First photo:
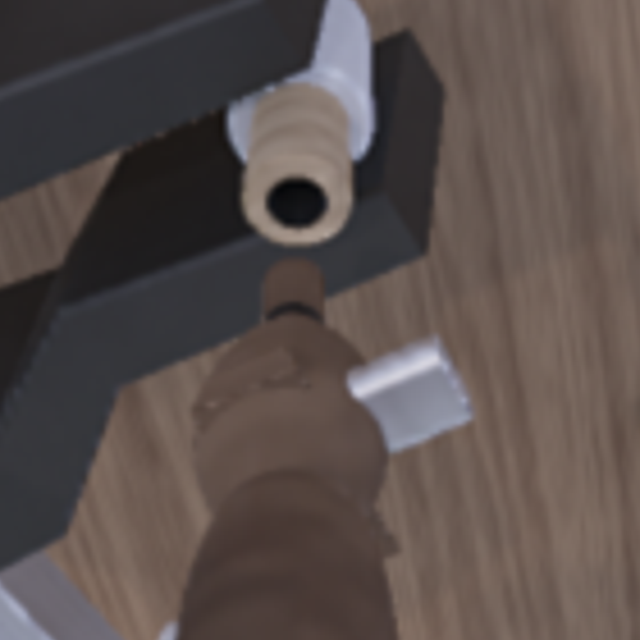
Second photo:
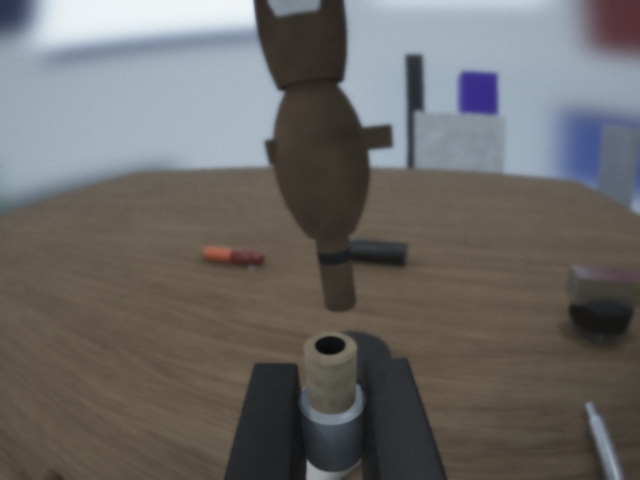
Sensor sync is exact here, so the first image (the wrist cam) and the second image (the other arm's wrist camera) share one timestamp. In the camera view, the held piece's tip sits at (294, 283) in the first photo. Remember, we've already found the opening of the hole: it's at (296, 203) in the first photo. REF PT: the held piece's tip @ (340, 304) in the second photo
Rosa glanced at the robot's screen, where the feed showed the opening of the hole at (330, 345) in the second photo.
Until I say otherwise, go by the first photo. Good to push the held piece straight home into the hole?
No. Swing the held piece's tail end 7° away from the viewer, pivoting on its tip. Shift the held piece 1.6 mm toward the viewer. Then slide it straight in.
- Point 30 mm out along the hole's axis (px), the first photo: (280, 531)
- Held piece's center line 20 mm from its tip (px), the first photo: (290, 471)
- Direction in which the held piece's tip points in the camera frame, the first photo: [0.04, -0.36, 0.93]
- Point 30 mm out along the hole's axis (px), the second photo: (320, 96)
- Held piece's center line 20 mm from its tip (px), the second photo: (317, 130)
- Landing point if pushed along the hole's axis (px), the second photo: (341, 348)
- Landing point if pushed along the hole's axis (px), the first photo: (297, 224)
